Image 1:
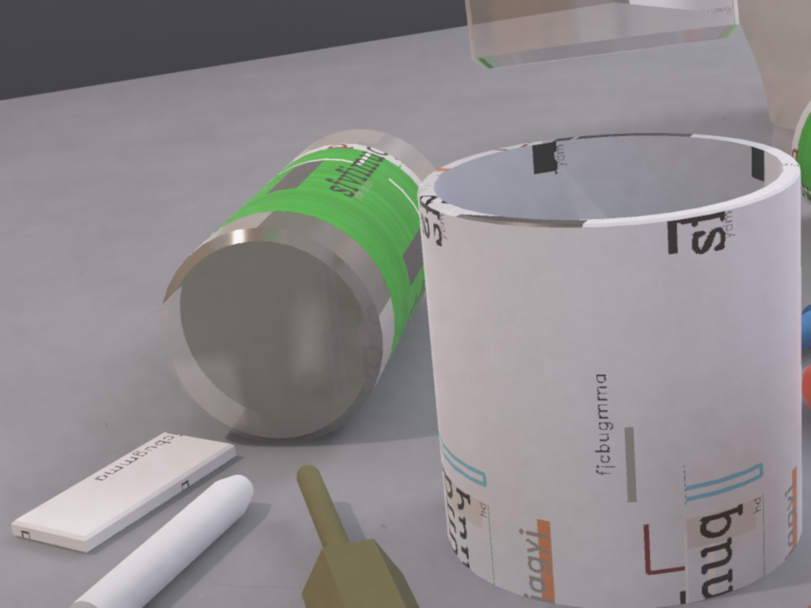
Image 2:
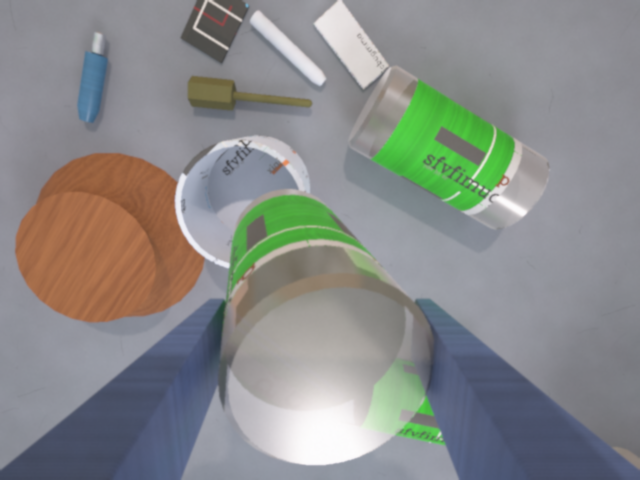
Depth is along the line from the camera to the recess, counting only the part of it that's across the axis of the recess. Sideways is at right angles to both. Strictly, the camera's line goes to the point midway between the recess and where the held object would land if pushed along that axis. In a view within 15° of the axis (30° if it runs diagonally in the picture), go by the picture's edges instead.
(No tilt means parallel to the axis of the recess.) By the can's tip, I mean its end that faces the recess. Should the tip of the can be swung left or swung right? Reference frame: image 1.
It should be swung left.
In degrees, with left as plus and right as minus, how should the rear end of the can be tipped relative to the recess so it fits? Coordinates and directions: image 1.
-3°
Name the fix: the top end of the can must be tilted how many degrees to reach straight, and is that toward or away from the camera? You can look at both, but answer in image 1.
9 degrees toward the camera
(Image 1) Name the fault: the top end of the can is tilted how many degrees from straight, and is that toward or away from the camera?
9 degrees away from the camera
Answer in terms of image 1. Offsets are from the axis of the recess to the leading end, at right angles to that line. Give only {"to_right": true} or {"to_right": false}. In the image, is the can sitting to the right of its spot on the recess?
{"to_right": true}
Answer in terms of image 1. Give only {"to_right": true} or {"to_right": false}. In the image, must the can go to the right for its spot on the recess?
{"to_right": false}
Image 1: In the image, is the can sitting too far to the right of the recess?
Yes
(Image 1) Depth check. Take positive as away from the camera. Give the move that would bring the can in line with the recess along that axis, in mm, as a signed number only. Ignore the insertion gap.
-23
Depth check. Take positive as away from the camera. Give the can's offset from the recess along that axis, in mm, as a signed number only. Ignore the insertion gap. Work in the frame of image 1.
+23
